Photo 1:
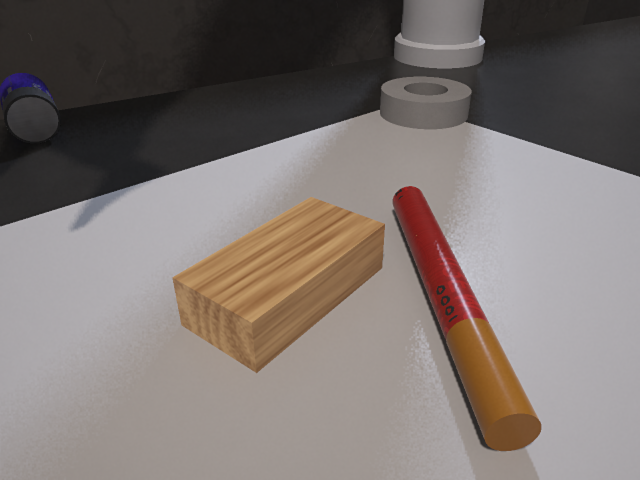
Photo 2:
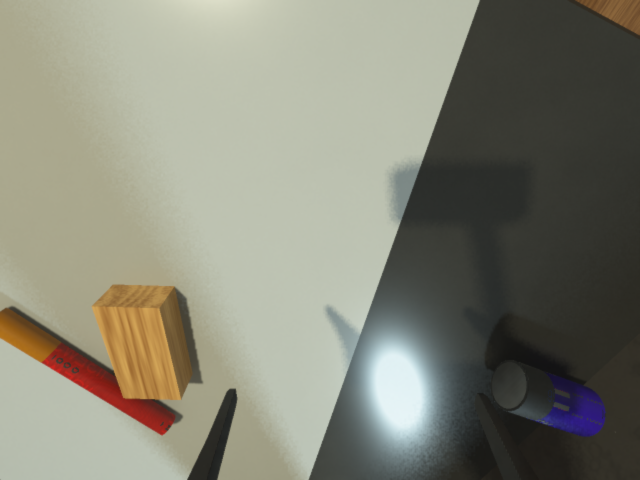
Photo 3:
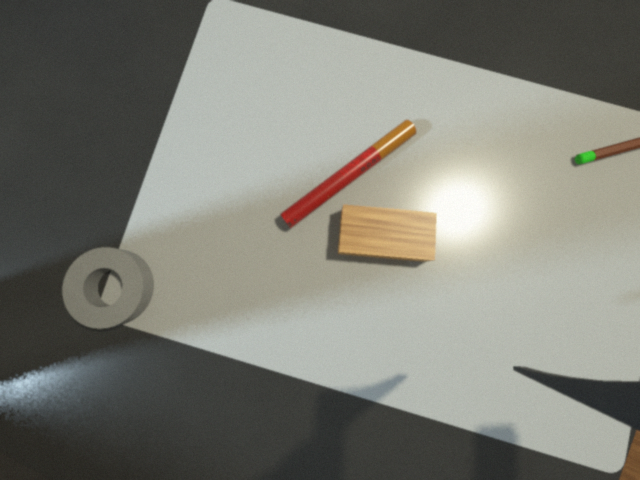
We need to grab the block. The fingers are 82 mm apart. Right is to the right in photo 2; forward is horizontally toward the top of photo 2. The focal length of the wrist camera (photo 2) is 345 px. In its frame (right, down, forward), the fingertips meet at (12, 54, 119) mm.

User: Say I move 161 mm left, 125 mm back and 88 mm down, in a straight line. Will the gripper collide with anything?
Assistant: No
